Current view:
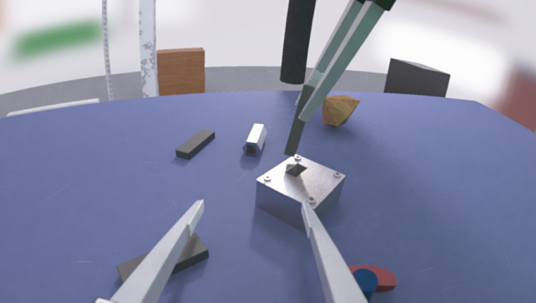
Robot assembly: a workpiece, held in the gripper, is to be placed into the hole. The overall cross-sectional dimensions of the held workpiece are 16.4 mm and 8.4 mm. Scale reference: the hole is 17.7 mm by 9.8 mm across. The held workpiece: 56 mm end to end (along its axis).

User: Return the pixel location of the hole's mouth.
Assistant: (296, 169)
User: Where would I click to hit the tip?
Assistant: (290, 153)
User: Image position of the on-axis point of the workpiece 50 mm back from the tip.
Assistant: (308, 92)
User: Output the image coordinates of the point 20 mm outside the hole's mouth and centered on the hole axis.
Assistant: (299, 146)
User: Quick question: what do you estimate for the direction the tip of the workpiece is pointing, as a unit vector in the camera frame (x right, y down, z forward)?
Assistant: [-0.25, 0.92, 0.30]
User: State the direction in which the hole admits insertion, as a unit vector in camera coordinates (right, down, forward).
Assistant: [-0.07, 0.87, 0.48]
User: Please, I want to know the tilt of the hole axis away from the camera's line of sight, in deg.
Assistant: 57.9°
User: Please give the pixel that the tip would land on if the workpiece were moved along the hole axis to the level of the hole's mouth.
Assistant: (289, 161)
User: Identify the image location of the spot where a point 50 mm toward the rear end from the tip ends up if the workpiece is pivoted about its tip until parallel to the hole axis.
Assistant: (297, 92)
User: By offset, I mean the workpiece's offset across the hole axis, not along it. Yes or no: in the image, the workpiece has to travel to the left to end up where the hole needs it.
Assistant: No
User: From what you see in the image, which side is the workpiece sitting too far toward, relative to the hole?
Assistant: The left
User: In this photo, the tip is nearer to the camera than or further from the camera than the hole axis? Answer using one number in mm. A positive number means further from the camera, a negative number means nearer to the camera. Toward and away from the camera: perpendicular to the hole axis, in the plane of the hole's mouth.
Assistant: 10.7
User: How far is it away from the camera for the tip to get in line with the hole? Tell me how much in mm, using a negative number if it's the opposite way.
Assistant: -10.7
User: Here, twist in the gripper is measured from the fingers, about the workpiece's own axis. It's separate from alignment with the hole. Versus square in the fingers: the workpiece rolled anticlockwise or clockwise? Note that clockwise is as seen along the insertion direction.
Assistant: Clockwise
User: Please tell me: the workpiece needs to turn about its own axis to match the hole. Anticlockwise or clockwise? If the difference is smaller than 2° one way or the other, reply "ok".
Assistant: Clockwise
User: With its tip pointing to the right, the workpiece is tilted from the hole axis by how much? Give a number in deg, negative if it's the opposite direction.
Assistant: -8.9
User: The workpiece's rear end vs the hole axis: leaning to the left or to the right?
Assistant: Right
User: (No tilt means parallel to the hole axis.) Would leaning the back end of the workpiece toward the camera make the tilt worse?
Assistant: No
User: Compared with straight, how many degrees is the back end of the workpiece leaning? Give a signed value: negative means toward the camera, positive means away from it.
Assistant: +12.0°
